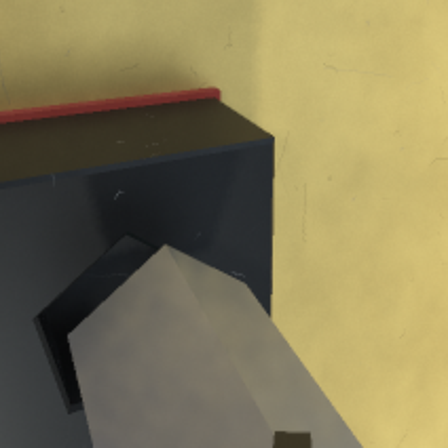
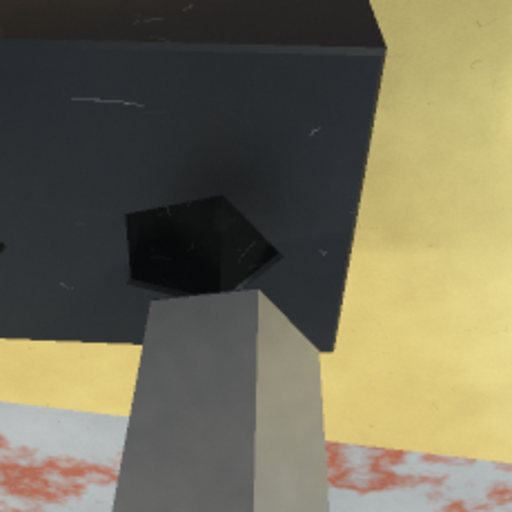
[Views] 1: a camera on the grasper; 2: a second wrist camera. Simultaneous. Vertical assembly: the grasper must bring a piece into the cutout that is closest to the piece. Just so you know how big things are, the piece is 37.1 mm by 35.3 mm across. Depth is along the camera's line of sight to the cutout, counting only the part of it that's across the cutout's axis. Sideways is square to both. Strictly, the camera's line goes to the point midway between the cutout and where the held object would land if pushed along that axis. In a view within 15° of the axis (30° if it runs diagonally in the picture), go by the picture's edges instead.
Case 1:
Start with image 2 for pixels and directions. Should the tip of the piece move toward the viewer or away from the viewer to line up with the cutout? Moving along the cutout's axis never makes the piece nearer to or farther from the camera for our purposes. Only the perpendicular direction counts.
Toward
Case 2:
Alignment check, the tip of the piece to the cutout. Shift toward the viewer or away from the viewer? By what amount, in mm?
2.5 mm toward
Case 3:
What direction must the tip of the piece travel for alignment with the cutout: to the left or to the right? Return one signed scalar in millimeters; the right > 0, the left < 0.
-7.8
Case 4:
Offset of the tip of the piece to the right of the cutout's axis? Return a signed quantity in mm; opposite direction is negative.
7.8
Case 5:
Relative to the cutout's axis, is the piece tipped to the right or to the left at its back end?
Left
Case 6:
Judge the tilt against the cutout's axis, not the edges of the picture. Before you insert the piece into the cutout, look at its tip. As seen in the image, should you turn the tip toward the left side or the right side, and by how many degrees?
The left side, 3 degrees
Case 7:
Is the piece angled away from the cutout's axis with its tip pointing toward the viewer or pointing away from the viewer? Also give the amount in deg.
0 deg
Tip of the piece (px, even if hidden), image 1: (160, 331)
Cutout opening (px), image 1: (125, 321)
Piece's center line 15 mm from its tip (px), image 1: (184, 385)
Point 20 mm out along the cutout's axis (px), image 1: (150, 380)
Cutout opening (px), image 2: (194, 253)
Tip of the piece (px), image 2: (226, 336)
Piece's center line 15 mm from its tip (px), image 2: (221, 412)
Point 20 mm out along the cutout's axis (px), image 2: (189, 336)
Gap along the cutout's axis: 18.0 mm
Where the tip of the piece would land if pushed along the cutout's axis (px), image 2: (227, 262)
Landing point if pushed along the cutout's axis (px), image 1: (137, 285)
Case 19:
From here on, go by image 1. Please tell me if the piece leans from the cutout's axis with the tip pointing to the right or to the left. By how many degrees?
1 deg right
